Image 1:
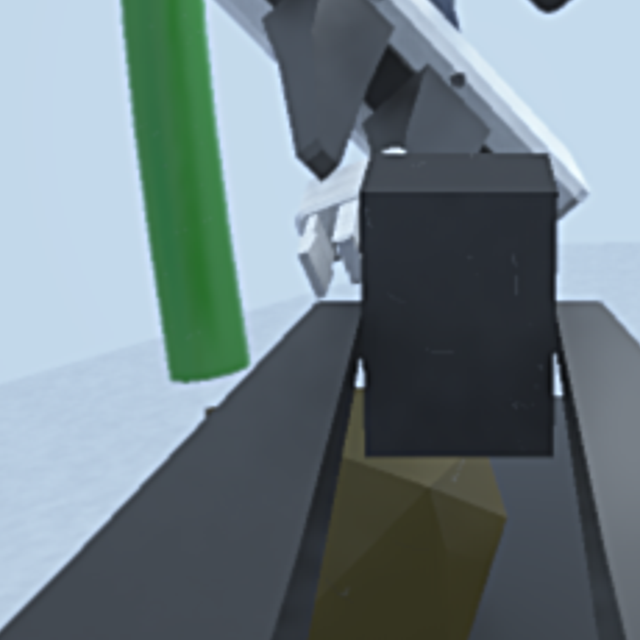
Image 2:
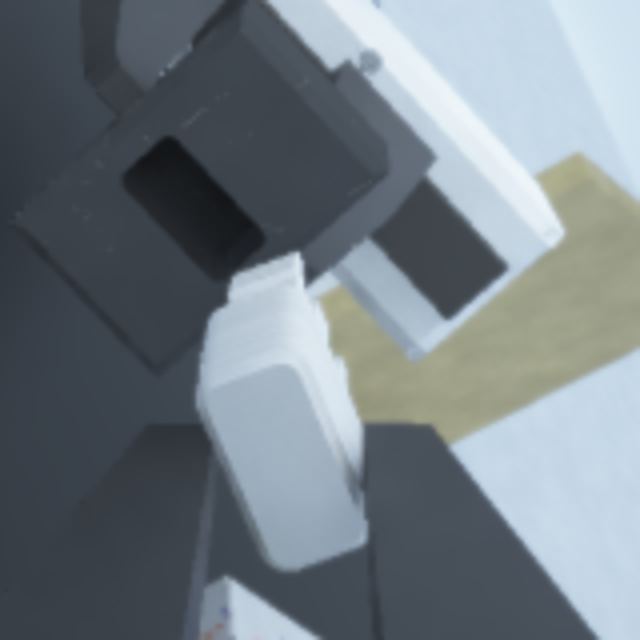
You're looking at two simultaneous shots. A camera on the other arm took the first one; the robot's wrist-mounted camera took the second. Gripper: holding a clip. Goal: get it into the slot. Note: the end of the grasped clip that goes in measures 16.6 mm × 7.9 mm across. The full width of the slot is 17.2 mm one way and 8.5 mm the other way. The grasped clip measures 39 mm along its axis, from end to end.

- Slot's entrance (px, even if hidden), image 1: (457, 278)
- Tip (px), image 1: (352, 260)
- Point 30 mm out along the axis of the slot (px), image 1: (459, 214)
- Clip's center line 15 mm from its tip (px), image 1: (357, 229)
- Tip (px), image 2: (289, 322)
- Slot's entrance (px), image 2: (193, 209)
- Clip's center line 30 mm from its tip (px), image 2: (286, 426)
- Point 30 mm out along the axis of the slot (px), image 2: (165, 277)
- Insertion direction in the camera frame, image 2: [0.02, -0.16, 0.99]
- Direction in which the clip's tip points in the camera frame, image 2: [0.00, -0.20, 0.98]
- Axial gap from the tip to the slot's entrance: 0.62 cm
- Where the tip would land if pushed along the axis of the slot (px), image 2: (290, 307)
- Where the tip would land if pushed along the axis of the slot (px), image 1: (348, 275)
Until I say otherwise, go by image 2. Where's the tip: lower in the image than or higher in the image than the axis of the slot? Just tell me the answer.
Lower
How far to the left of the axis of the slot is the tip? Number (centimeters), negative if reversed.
-1.13
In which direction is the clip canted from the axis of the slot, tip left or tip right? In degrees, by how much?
Left, 1 deg
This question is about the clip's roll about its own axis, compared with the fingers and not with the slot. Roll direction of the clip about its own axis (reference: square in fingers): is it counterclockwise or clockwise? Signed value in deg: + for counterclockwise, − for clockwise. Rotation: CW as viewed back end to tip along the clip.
+21
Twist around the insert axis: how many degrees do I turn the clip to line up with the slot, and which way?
21°, counterclockwise
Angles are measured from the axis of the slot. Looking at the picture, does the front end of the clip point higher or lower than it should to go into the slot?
higher
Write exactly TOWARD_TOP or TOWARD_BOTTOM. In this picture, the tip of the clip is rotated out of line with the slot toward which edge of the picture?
TOWARD_TOP
